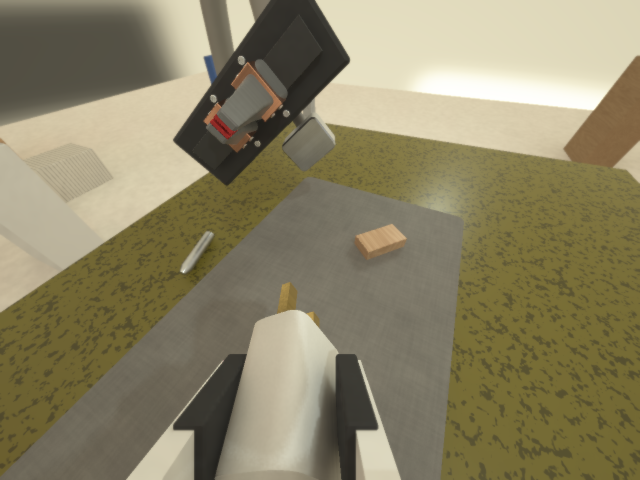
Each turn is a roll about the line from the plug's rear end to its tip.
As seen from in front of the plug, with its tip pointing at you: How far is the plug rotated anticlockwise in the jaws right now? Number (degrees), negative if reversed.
-25
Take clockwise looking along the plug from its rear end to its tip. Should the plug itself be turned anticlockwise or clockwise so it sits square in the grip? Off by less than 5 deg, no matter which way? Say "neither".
Clockwise
